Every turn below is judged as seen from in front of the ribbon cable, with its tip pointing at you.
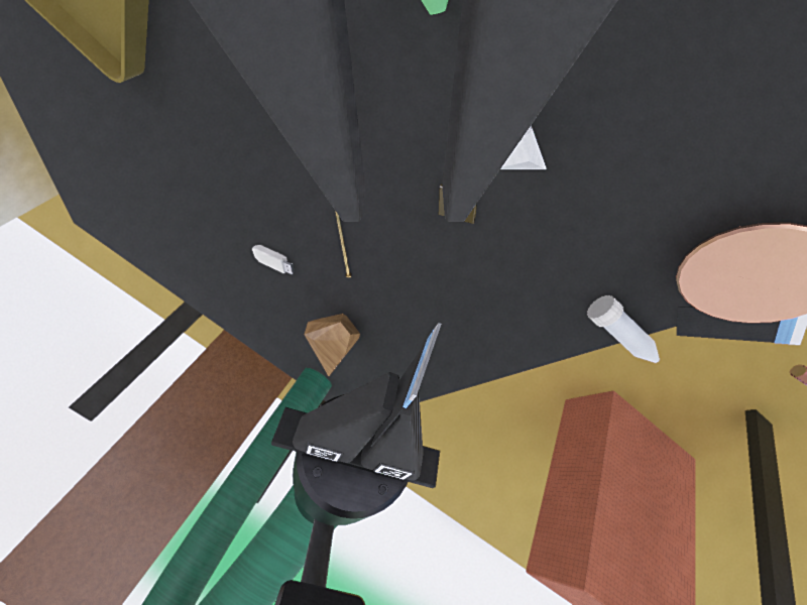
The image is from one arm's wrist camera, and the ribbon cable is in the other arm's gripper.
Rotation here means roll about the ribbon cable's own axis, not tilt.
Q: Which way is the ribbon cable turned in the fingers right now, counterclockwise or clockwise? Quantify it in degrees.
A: Clockwise, 9 deg
